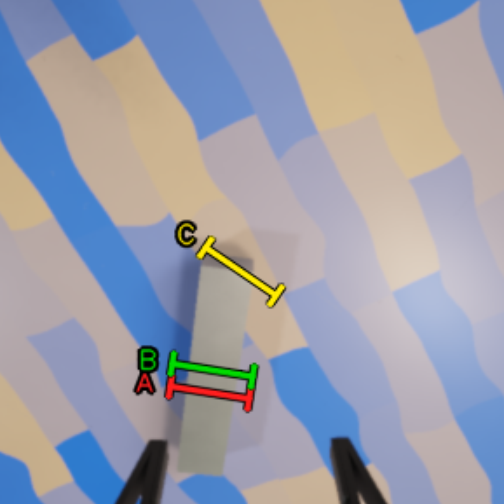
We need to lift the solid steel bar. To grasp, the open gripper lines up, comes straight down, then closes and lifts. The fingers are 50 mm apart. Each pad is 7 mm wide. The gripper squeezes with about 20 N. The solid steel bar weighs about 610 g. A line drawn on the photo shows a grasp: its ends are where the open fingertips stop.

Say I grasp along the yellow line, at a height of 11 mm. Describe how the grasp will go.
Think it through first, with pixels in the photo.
Open fingertips: (205, 247) and (276, 295)
Way in: clear.
The fingers overlap it by 7 mm from their tips.
They meet a corner or a slope.
That's too steep for friction to hold.
Answer: It slips out as the fingers close.
